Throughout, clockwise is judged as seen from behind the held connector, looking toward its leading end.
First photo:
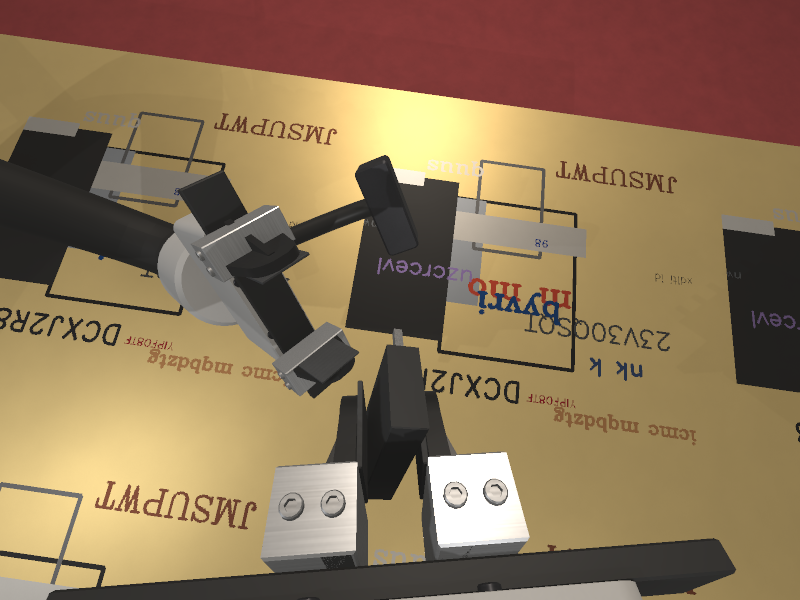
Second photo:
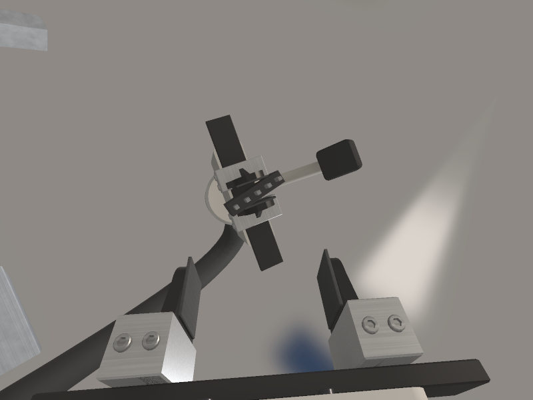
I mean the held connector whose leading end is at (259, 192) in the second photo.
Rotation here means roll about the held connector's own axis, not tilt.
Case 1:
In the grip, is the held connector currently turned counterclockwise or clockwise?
clockwise

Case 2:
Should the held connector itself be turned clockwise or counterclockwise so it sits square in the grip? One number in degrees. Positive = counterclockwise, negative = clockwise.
+13

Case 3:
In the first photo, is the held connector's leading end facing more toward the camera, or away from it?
away
